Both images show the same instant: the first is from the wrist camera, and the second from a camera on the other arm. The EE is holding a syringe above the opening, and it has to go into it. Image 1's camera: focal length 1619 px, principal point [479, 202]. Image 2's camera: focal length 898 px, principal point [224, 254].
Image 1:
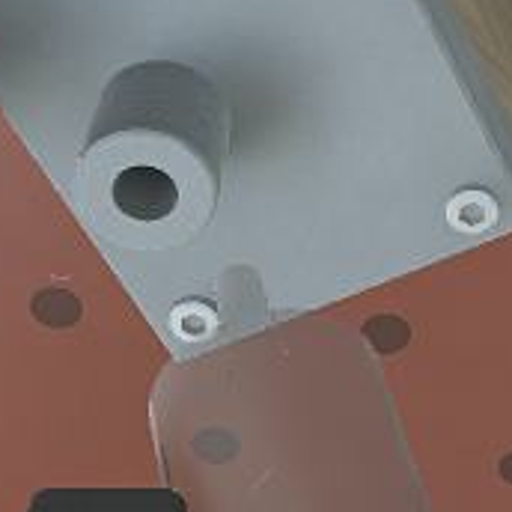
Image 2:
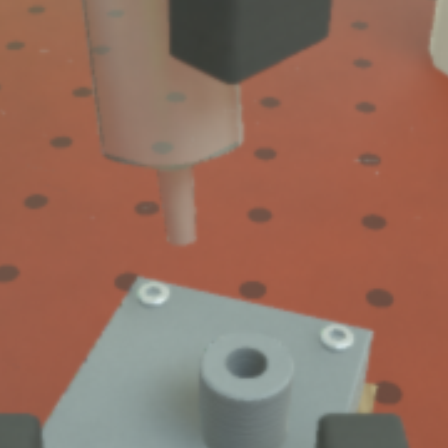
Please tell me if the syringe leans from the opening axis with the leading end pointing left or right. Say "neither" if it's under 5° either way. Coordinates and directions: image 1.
Left
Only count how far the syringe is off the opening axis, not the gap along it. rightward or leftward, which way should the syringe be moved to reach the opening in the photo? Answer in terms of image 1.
leftward
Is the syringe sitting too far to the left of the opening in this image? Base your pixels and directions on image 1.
No
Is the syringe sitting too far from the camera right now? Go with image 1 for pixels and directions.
No
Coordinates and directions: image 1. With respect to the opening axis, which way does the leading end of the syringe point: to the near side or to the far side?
Near side
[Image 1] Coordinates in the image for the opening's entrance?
[145, 193]
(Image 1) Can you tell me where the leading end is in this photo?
[236, 281]
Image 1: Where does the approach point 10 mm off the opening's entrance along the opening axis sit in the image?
[130, 250]
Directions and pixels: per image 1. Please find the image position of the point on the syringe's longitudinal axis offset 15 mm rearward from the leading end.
[269, 403]
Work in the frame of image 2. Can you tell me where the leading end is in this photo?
[181, 239]
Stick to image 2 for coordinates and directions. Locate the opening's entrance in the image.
[246, 362]
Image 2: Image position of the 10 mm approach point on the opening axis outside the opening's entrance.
[248, 313]
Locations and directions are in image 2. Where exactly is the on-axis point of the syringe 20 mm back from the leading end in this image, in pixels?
[167, 99]
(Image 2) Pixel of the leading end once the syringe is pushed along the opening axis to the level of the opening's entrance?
[183, 336]
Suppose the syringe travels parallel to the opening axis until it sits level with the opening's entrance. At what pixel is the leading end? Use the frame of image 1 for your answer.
[253, 170]
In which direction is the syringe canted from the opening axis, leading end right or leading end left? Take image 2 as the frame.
Right
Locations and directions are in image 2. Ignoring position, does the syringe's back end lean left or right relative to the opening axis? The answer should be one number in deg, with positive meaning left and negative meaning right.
+5
